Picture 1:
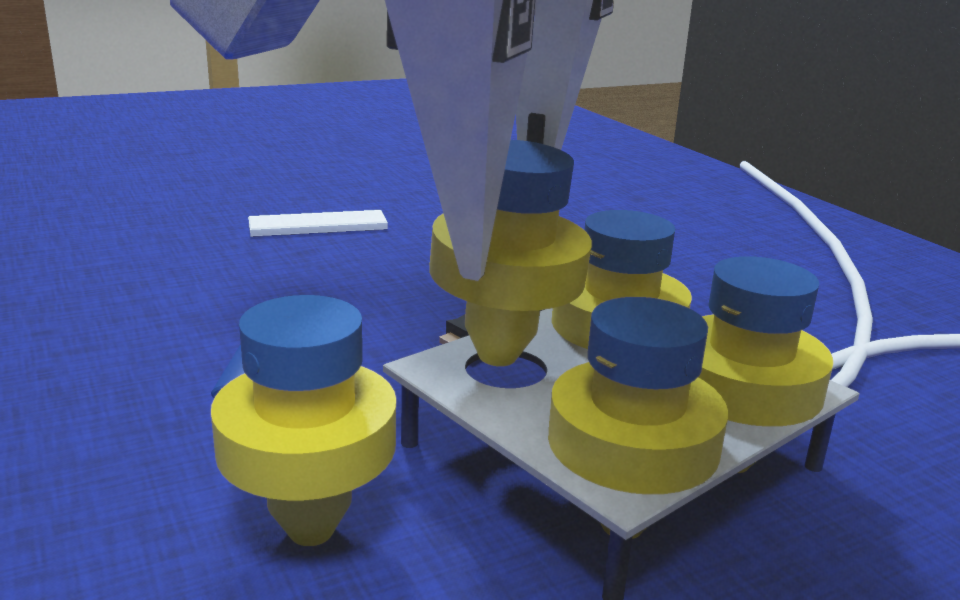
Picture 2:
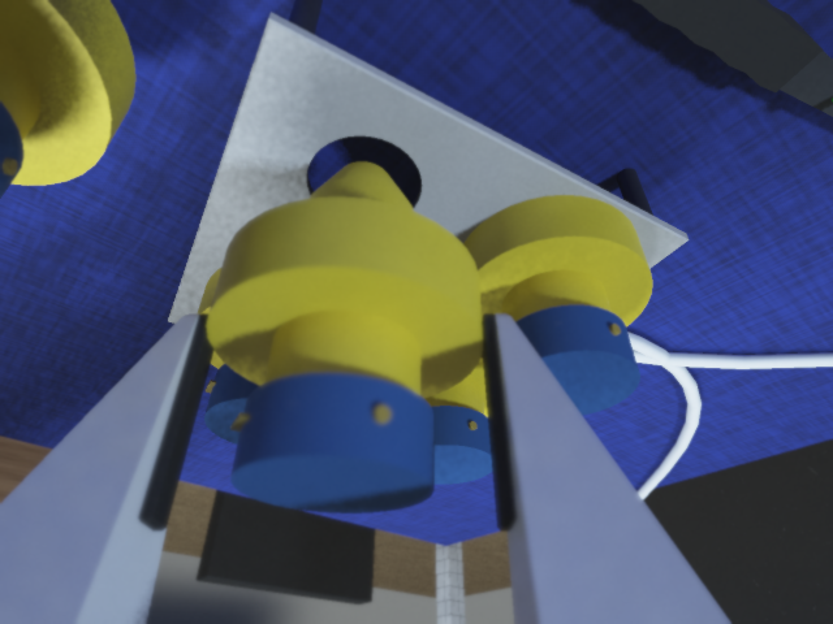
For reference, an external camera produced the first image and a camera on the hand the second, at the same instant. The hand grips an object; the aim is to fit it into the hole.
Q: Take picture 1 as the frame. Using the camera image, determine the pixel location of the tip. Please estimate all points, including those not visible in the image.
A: [497, 356]
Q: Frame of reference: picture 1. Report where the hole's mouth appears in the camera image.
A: [506, 367]
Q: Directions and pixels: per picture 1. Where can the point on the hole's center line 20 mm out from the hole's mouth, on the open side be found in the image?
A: [510, 303]
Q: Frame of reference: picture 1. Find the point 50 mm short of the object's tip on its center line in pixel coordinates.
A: [517, 189]
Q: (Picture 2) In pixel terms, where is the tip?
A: [364, 182]
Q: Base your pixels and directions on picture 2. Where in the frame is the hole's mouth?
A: [364, 185]
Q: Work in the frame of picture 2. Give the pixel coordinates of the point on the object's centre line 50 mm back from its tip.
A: [340, 424]
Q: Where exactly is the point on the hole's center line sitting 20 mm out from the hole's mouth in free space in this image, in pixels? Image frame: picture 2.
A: [358, 257]
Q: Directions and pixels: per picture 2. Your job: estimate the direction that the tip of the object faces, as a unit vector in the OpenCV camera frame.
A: [0.01, -0.83, 0.56]
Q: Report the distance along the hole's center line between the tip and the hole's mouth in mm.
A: 2.6 mm
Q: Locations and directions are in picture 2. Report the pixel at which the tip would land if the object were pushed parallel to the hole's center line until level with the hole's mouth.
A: [364, 174]
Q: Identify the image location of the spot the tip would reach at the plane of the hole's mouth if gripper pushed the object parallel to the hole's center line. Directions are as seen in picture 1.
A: [496, 365]
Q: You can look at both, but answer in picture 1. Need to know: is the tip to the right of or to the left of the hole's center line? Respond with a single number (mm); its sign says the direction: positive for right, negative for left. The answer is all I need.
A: -2.6
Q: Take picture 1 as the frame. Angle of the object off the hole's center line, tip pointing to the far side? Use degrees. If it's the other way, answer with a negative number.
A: +1.9
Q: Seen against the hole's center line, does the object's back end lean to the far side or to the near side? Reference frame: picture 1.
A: Near side
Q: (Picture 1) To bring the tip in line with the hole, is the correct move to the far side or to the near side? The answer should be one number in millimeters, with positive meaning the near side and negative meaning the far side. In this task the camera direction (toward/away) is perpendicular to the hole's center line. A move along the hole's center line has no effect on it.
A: +1.1
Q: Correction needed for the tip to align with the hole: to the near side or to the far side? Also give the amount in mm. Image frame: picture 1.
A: Near side, 1.1 mm
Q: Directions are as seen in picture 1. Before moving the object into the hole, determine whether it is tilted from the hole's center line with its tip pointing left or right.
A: Left
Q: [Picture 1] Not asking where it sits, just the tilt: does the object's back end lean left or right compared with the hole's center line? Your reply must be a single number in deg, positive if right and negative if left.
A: +3.3
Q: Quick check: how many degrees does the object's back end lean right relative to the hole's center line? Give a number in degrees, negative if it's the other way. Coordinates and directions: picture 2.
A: -0.2
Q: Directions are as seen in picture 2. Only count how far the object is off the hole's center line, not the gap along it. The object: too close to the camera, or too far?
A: Too close
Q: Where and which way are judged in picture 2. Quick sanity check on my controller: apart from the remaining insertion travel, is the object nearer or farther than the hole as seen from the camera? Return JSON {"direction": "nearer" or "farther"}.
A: {"direction": "nearer"}
